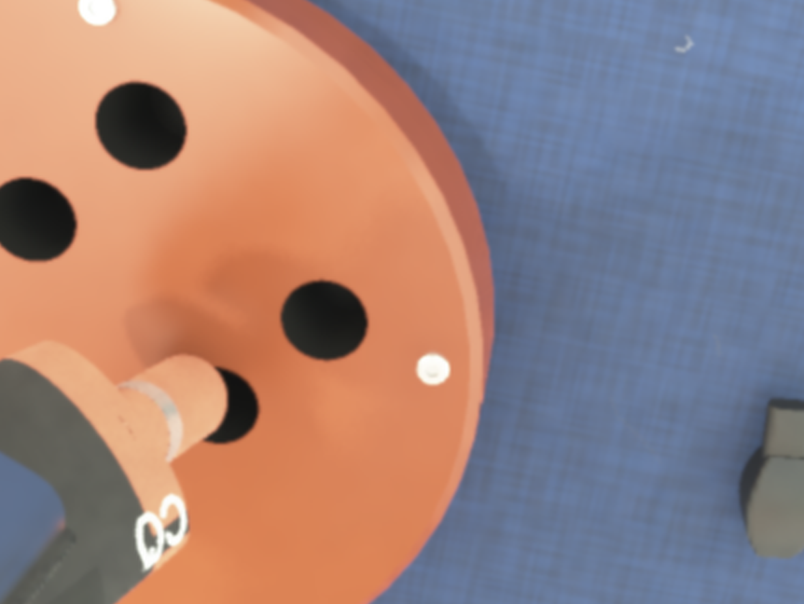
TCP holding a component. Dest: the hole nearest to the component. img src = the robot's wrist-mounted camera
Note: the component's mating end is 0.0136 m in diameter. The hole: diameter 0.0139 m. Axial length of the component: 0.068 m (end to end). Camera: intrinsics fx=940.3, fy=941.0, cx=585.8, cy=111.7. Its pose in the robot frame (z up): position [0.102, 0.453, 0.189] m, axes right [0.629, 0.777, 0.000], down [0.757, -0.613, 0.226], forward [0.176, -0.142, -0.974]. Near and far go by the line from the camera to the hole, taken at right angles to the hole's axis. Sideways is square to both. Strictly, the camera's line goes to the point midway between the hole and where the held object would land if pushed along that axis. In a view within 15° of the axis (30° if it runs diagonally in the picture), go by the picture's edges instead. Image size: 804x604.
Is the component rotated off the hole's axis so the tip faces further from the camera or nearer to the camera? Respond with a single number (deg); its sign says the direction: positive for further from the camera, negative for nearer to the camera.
0

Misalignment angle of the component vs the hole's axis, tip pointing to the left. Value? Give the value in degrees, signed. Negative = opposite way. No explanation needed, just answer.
-14

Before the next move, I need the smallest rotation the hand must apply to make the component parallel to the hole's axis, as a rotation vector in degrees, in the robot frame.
[-3, 13, 0]

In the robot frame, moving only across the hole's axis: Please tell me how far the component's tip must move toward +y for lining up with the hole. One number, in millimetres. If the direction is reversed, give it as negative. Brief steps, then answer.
Move to the right ≈ 4.4 mm, along [0.97, 0.23, 0.00]
Move further from the camera ≈ 0.2 mm, along [0.23, -0.97, 0.00]
y: 4.4 × 0.23 + 0.2 × -0.97 = 0.8 mm
=> 0.8

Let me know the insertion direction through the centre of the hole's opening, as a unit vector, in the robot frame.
[0.00, 0.00, -1.00]

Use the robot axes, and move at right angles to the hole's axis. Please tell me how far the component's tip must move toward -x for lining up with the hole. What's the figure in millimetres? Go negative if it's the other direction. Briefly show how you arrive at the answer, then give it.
Move to the right ≈ 4.4 mm, along [0.97, 0.23, 0.00]
Move further from the camera ≈ 0.2 mm, along [0.23, -0.97, 0.00]
x: 4.4 × 0.97 + 0.2 × 0.23 = 4.3 mm
=> -4.3
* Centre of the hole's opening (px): (216, 405)
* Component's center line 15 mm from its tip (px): (127, 433)
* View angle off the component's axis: 39°
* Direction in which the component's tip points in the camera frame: [0.19, -0.07, 0.98]
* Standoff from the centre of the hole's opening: 1.7 mm
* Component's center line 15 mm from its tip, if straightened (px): (146, 449)
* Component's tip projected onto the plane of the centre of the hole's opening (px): (194, 389)
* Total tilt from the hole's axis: 14°
